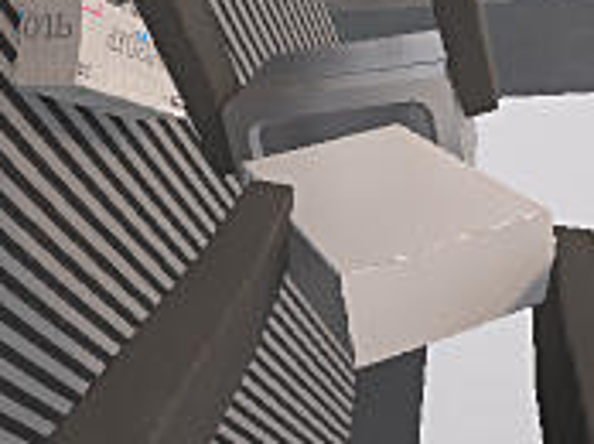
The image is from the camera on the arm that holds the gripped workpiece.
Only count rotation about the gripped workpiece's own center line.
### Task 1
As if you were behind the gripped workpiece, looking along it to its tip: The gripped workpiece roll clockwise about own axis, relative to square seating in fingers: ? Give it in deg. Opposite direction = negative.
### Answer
-17.4

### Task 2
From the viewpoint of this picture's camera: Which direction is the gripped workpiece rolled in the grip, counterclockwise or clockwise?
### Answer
counterclockwise

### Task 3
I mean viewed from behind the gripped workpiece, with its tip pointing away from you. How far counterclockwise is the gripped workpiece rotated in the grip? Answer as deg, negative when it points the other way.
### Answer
17.4
